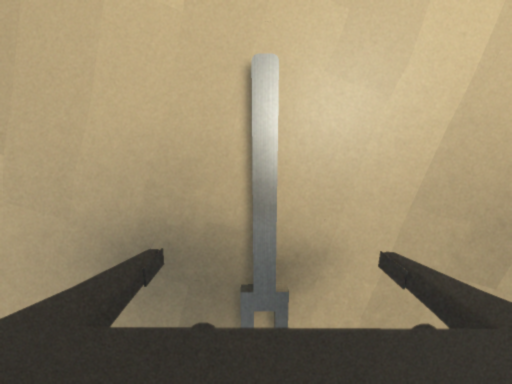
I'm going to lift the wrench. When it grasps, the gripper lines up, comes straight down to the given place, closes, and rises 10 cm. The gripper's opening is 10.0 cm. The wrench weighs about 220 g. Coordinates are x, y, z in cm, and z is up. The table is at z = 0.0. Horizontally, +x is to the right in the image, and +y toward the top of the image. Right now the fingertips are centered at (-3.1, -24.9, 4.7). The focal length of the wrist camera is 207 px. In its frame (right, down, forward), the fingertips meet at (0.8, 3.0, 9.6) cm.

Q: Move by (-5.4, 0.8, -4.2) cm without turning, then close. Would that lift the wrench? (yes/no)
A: no

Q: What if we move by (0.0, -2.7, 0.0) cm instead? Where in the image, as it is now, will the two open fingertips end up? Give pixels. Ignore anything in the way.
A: (168, 308) and (372, 309)

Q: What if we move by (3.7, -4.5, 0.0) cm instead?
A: (246, 338) and (441, 339)
